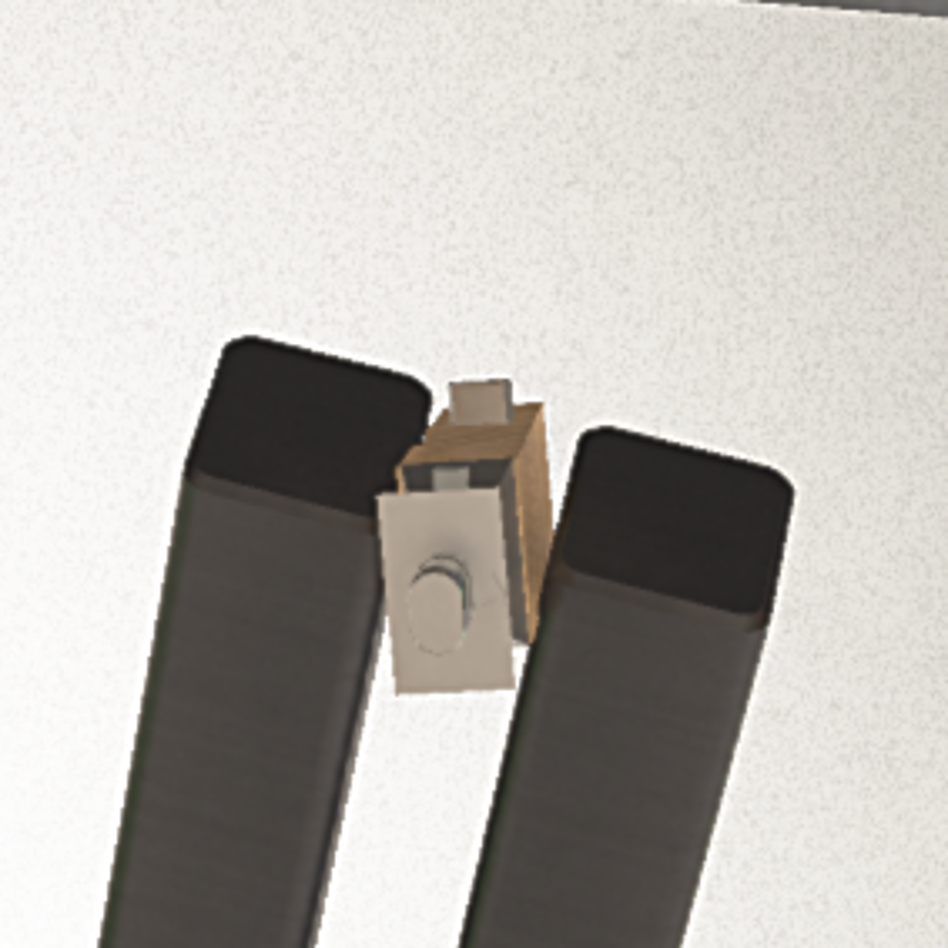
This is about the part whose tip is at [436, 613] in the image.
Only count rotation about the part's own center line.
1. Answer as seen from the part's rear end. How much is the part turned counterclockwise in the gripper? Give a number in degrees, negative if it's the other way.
-18

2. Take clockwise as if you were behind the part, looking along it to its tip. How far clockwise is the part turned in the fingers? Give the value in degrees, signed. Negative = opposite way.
18

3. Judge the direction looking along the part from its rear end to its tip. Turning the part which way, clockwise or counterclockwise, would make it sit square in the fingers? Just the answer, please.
Counterclockwise

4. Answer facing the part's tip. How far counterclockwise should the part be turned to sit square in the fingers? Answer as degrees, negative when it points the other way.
-18
